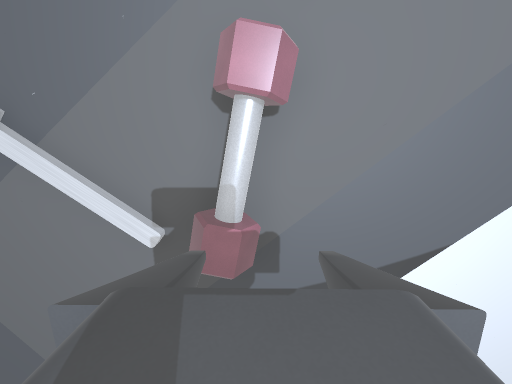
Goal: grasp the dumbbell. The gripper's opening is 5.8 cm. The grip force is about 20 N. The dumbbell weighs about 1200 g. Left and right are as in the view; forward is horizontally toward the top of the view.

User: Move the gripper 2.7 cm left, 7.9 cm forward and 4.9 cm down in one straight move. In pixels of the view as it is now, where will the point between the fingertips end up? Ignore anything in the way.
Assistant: [220, 106]

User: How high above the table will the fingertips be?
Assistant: 6.1 cm

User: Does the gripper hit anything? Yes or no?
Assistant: No

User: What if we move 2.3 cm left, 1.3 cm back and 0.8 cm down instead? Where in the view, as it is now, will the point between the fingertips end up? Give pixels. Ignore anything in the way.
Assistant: [221, 268]

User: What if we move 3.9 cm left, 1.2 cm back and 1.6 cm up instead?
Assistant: [178, 293]
